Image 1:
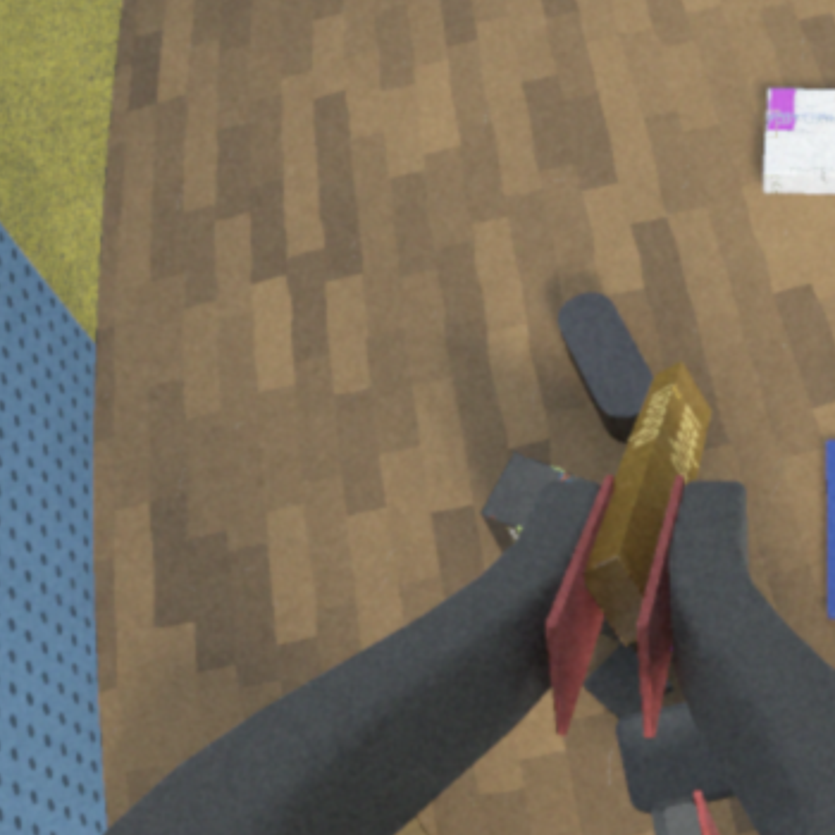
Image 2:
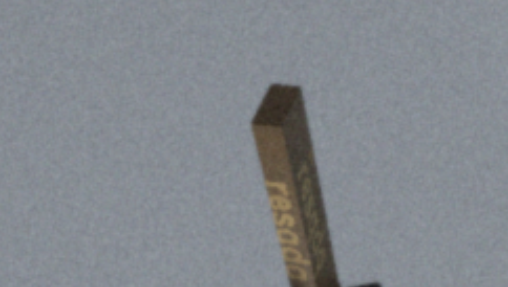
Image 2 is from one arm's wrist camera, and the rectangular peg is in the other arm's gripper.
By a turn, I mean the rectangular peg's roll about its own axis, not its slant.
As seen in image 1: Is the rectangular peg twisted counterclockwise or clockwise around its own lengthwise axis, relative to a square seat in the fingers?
counterclockwise

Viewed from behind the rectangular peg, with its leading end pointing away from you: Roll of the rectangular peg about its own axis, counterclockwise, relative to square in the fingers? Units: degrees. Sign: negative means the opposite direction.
28.0
